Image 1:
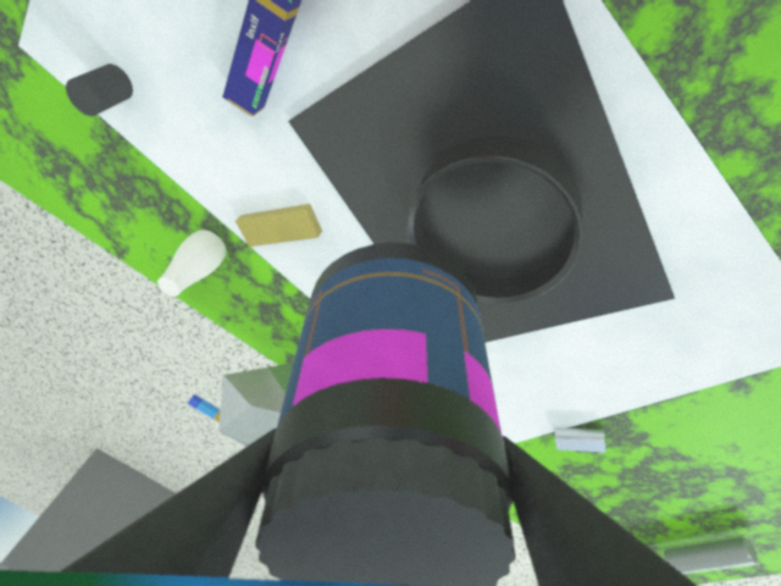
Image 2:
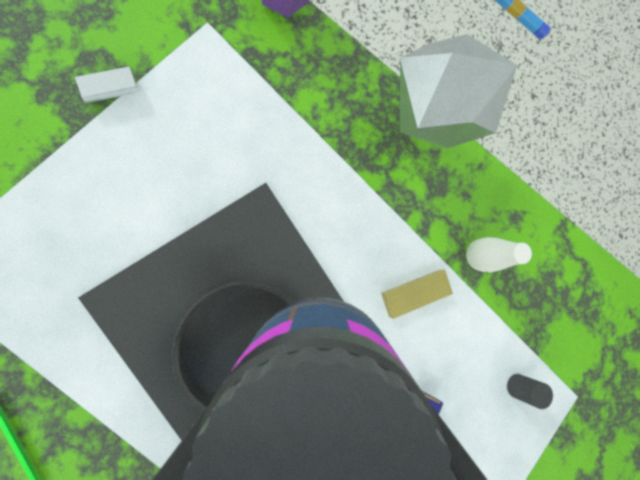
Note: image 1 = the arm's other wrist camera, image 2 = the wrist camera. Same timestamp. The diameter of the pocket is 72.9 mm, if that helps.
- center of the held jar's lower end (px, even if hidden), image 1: x=393, y=310
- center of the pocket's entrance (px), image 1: x=489, y=238
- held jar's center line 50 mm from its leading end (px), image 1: x=390, y=414
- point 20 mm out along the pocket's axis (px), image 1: x=483, y=264
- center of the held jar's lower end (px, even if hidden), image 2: x=319, y=367
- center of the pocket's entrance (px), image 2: x=245, y=351
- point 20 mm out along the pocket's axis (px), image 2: x=247, y=359
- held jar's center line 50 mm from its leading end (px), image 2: x=319, y=415
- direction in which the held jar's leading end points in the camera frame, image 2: [0.00, 0.01, 1.00]
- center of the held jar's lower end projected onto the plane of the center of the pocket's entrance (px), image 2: x=296, y=344
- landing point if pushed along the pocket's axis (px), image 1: x=425, y=233
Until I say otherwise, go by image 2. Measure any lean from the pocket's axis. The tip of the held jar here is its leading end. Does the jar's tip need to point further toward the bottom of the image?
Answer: Yes
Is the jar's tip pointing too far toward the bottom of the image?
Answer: No
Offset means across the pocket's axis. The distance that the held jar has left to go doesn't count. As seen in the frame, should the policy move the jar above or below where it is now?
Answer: Below
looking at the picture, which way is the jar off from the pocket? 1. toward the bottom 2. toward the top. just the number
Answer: 2
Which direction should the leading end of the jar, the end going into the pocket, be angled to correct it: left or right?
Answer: left
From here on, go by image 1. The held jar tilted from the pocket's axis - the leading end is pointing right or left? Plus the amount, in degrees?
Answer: left, 14 deg
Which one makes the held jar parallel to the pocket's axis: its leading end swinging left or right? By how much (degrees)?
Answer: right, 14 deg
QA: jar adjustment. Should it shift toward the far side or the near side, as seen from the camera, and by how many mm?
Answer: Near side, 7.4 mm
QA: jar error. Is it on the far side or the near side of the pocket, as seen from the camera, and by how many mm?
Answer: Far side, 7.4 mm
